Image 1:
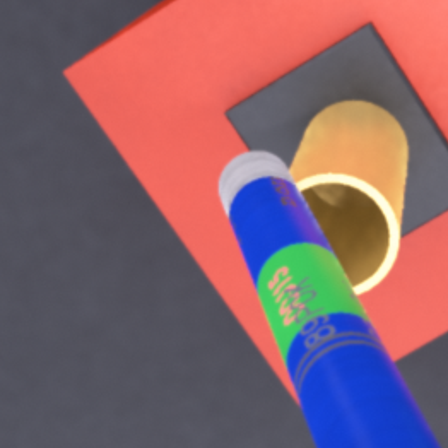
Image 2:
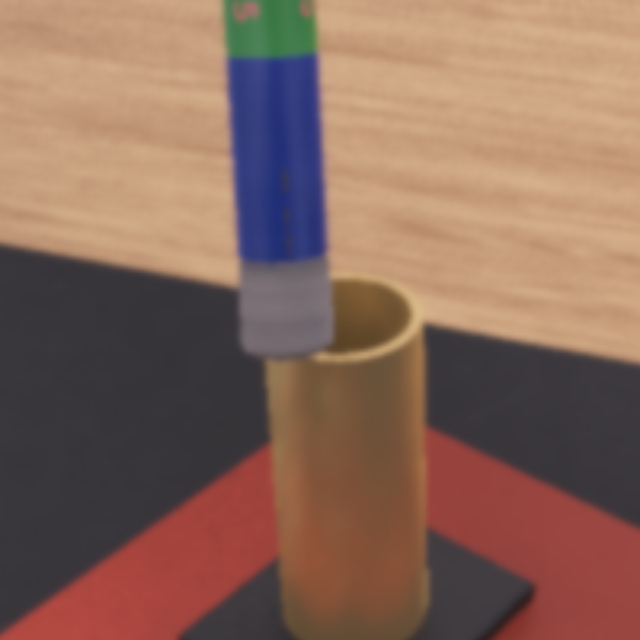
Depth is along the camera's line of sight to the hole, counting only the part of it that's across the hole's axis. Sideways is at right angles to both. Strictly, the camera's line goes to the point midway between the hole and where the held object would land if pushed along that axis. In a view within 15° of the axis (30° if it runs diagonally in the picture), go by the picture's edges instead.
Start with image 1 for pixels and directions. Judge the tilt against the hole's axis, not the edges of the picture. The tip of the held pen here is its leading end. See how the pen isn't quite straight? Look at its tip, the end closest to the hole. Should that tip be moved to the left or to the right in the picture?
Right

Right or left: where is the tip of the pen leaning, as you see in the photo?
left

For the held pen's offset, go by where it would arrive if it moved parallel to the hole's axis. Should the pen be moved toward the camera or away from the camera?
away from the camera

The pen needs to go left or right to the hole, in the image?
Right
